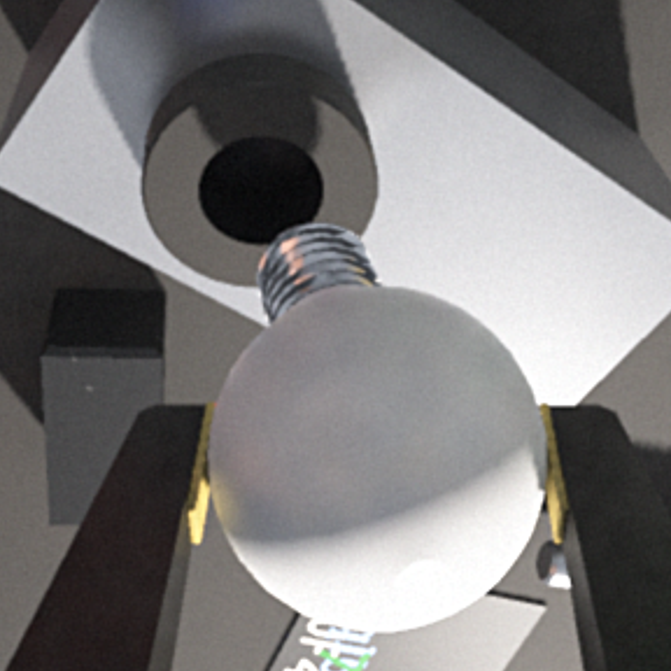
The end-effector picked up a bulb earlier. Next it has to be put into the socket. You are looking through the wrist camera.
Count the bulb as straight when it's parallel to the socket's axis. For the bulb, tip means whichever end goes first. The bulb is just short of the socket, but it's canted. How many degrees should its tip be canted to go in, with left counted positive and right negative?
-7°
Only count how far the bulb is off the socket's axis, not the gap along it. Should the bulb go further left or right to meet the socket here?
left
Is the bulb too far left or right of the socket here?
right
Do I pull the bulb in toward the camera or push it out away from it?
Pull it in toward the camera, 6.2 mm.
